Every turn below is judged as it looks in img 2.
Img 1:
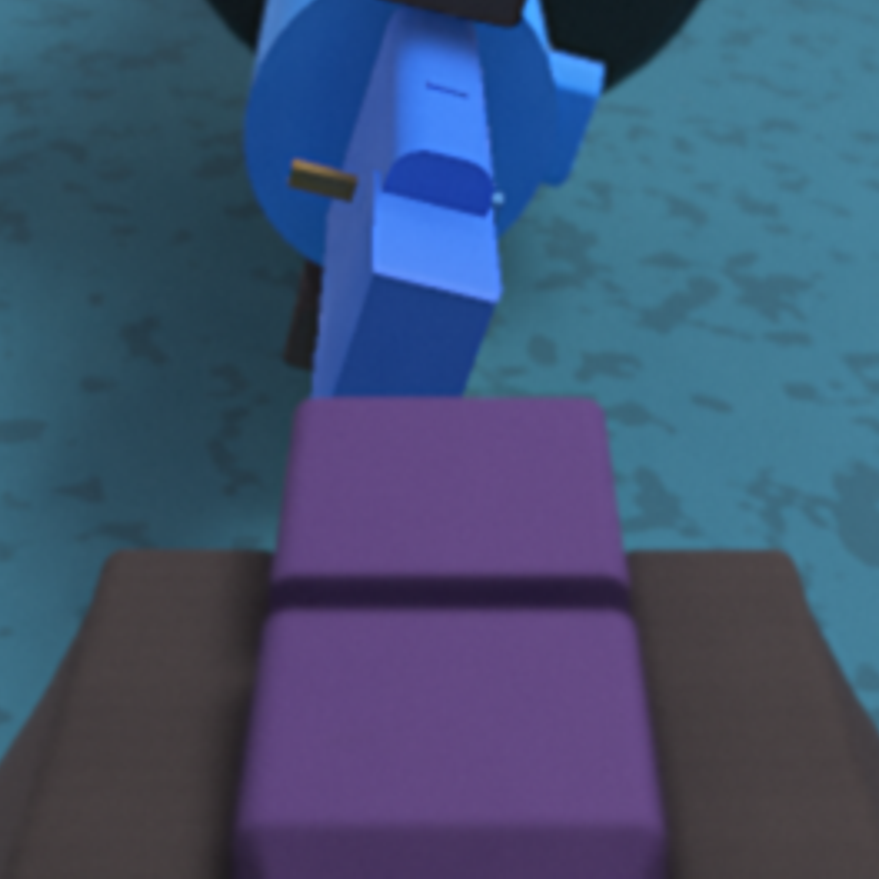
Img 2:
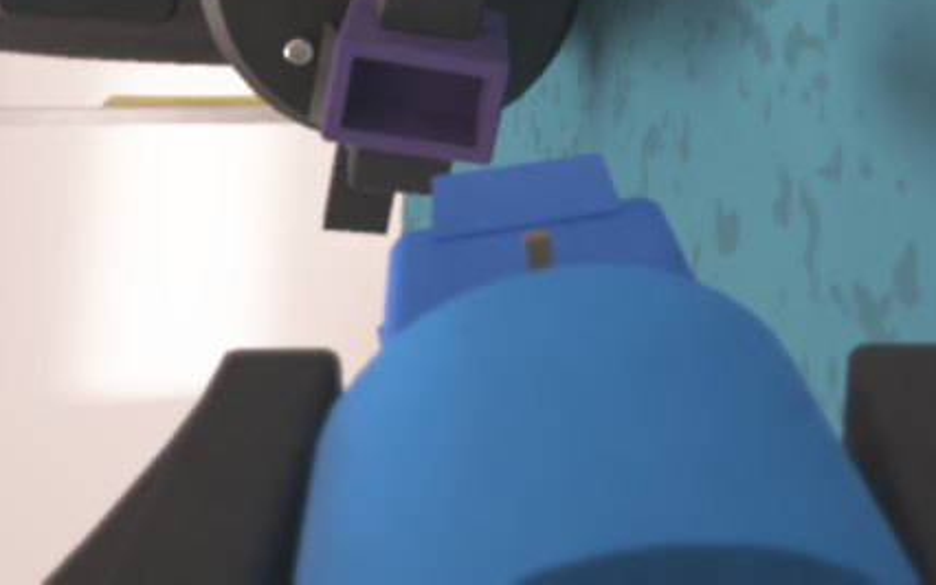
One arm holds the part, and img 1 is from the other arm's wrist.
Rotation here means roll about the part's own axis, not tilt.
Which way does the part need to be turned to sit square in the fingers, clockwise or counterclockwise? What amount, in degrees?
Clockwise, 4.5 degrees
